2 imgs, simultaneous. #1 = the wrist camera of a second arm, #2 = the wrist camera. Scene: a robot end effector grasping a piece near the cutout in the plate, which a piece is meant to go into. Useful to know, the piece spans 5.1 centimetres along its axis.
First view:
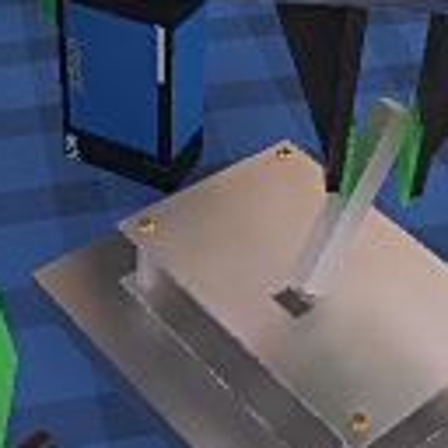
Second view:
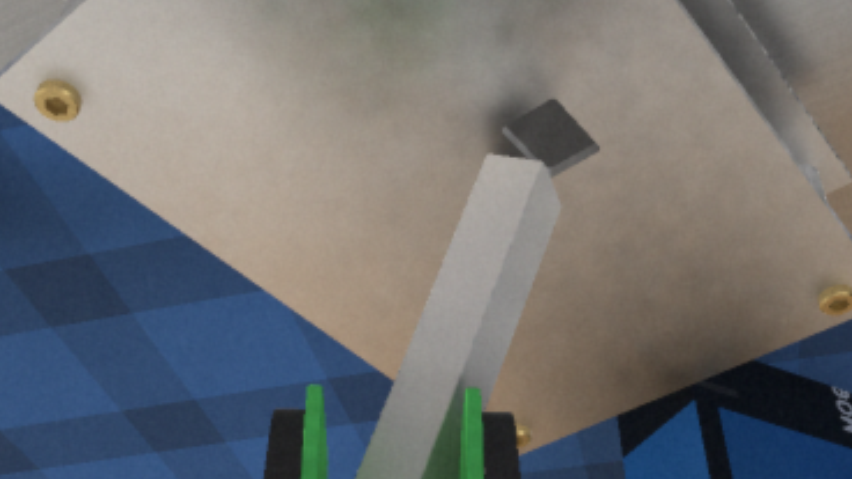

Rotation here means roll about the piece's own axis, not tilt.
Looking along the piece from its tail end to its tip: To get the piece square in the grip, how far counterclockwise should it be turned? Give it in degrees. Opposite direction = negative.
-22
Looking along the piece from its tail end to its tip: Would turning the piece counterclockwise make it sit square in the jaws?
no
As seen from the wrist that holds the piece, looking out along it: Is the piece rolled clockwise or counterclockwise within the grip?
counterclockwise
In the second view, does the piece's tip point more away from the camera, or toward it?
away
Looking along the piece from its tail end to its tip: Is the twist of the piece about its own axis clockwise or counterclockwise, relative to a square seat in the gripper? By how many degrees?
counterclockwise, 22°
